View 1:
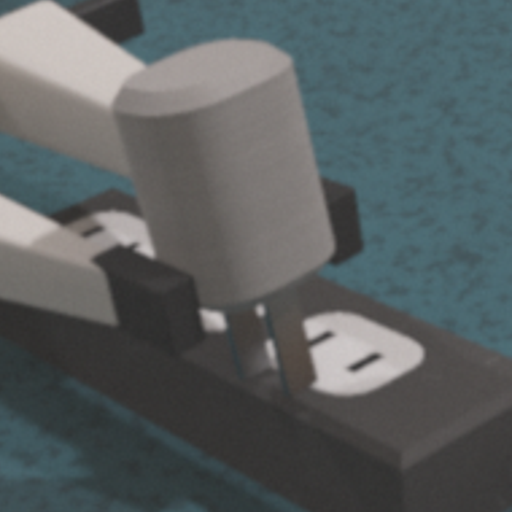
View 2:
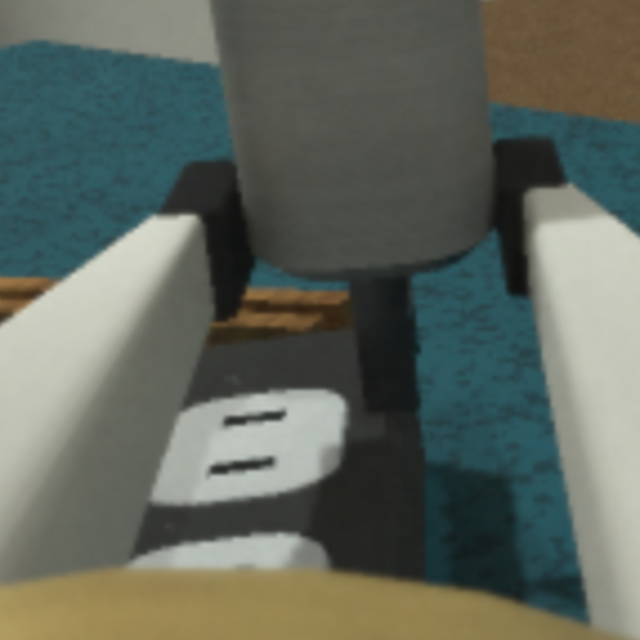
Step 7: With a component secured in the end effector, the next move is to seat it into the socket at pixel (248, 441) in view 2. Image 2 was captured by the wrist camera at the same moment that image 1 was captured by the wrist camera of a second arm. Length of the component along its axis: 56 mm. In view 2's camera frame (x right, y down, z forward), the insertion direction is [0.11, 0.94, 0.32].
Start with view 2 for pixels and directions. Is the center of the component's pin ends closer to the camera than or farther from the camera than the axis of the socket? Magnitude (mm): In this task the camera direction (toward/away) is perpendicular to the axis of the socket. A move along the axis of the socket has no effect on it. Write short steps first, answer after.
View 2: tip at [394, 382], socket at [248, 441]
View 1: tip at [279, 381], socket at [340, 351]
Let g be the gap along the axis, d the offset away from view 2's camera, and s the offset to the right in view 2
s ≈ 17.8 mm
In view 2 it looks 3.3 mm out along the axis: 0.91 g + 0.41 d - 0.02 s = 3.3
In view 1 it looks -11.0 mm across the axis (right is positive): 0.73 d - 0.69 s = -11.0
Solving: g = 3.2 mm, d = 1.8 mm
Answer: farther, 1.8 mm
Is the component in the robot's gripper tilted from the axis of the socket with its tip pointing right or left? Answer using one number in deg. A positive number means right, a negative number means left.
-1
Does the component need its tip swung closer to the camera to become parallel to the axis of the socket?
yes
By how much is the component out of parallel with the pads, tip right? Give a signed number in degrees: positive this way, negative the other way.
1
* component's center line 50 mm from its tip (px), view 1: [205, 100]
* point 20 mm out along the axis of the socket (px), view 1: [329, 250]
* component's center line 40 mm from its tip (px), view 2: [355, 61]
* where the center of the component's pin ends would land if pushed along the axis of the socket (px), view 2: [398, 407]
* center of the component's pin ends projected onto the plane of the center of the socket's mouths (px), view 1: [281, 398]
